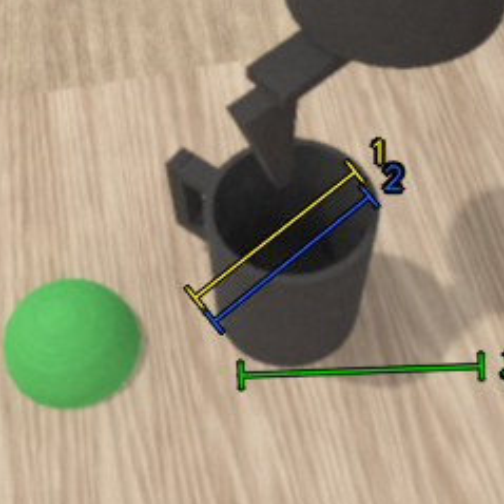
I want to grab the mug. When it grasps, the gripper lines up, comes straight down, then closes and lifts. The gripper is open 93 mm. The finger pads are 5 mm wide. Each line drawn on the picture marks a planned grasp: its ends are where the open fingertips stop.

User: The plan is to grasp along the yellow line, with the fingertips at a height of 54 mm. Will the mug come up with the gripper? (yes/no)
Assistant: yes
